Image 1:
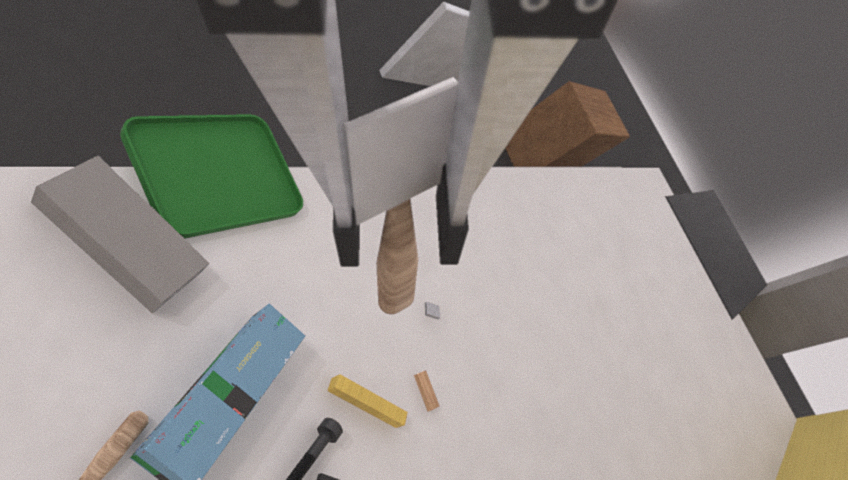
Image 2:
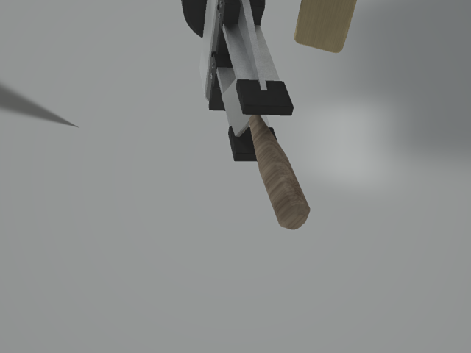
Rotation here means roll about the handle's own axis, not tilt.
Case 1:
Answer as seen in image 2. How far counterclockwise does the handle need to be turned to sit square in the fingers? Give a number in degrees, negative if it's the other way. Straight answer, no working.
30.5
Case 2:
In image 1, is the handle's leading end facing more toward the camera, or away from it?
Away
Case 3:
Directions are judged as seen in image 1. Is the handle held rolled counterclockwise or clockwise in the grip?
Counterclockwise
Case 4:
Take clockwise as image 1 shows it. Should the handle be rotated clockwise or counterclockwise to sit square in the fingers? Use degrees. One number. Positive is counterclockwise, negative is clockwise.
-30.5
